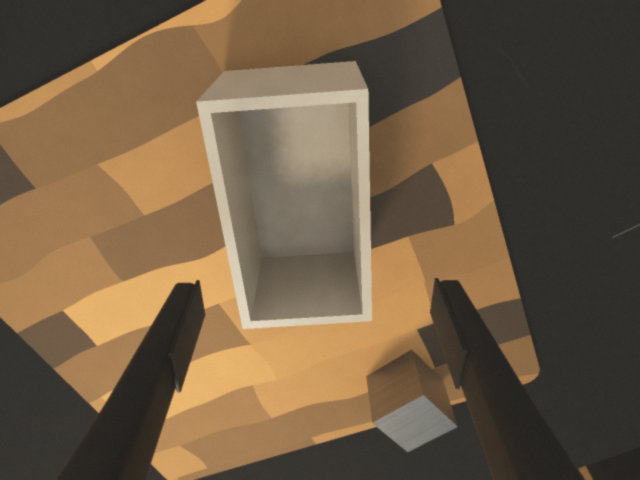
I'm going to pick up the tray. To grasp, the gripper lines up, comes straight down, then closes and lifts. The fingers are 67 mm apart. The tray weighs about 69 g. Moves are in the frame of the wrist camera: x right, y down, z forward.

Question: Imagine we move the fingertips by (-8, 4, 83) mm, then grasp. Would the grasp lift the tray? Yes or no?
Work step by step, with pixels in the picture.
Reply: Open fingertips: (230, 283) and (371, 281)
Their height above the table: 30 mm
Way in: clear.
The fingers overlap it by 24 mm from their tips.
Width at the pads: 56 mm
Once gripped, the pads press on it head-on.
Weight: about 69 g
Center of mass: (298, 192), 46 mm horizontally from the middle of where it's gripped
The pads can hold that.
Answer: Yes
